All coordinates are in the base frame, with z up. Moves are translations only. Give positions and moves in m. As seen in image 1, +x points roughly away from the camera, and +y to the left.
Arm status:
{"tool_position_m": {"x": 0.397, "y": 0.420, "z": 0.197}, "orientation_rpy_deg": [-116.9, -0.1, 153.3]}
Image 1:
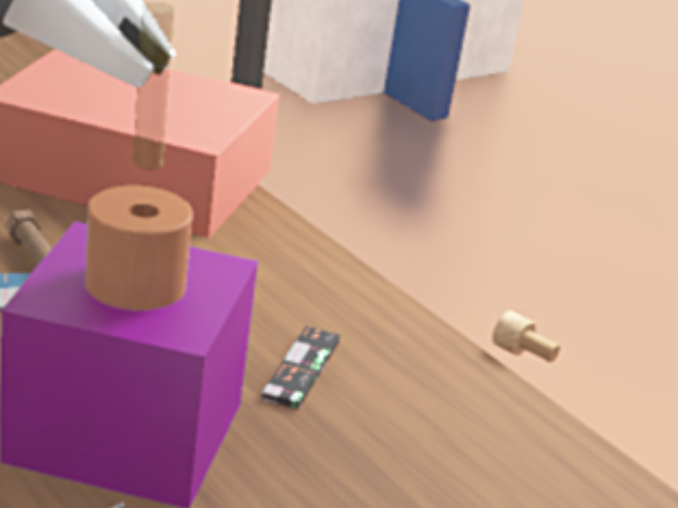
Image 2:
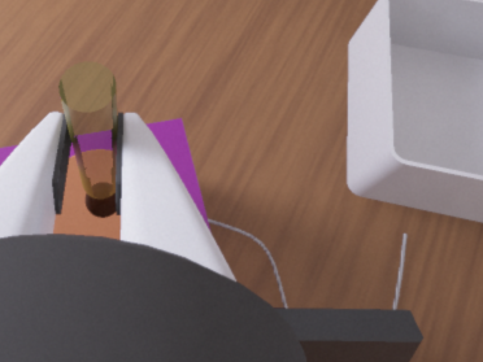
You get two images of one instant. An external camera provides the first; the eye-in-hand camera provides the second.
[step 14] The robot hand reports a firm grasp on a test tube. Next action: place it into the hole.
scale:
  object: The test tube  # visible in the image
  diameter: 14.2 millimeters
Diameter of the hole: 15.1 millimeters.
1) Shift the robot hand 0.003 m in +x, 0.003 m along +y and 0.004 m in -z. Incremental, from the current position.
{"x": 0.003, "y": 0.003, "z": -0.004}
